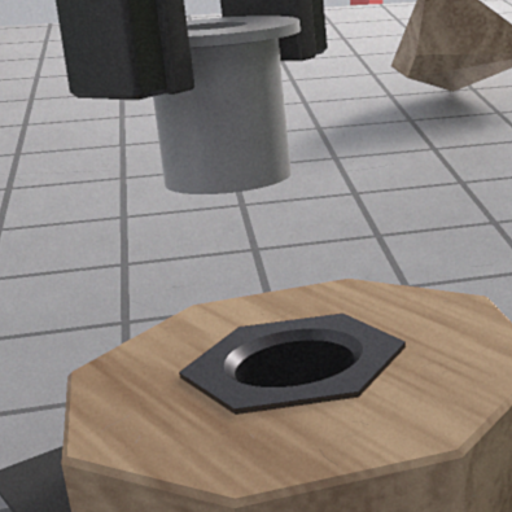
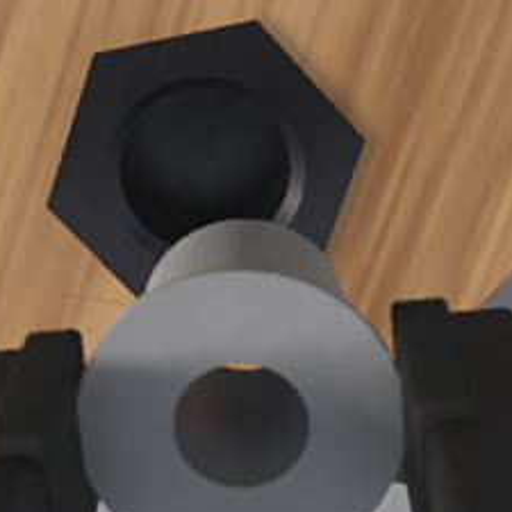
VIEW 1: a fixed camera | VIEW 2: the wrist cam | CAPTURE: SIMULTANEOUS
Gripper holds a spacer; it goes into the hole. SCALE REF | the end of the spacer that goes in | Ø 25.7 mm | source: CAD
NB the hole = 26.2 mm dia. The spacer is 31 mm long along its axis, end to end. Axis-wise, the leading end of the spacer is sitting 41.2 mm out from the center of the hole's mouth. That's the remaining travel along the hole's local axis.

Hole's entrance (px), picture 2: (205, 174)

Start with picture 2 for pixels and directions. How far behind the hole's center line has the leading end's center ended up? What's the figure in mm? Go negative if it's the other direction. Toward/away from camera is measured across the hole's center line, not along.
7
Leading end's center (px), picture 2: (245, 316)
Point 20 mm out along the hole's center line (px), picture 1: (282, 270)

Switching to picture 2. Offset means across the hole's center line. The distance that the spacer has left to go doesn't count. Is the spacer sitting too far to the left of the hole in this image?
No

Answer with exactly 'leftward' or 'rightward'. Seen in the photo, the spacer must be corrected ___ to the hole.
leftward
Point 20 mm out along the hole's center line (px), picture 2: (204, 213)
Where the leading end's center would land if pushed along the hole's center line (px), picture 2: (238, 217)
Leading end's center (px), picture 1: (228, 178)

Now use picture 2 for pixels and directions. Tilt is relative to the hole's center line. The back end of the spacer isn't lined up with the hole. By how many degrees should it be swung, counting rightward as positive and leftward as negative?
+2.1°

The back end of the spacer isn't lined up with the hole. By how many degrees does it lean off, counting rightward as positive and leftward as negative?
-2.1°
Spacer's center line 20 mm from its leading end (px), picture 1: (217, 81)
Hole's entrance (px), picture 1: (293, 356)
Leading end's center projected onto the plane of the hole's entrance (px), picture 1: (254, 360)
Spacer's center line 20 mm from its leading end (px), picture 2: (242, 382)
